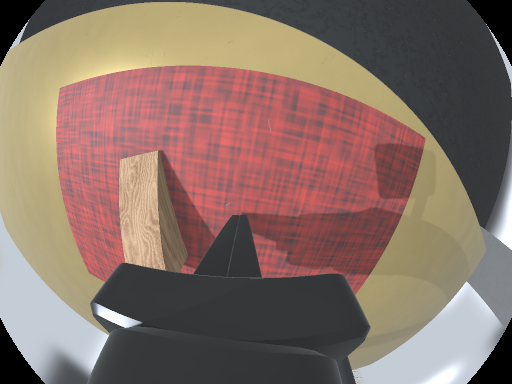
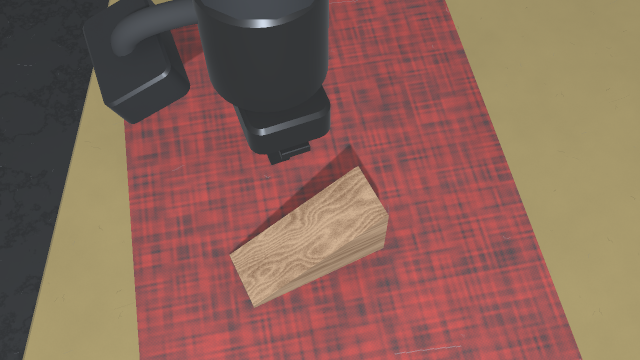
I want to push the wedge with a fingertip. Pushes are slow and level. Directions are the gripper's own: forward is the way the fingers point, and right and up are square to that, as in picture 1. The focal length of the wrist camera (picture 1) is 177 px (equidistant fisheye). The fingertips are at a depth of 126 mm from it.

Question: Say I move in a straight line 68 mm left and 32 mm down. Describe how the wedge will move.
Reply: It slides, and turns clockwise by about 30° (seen from above).
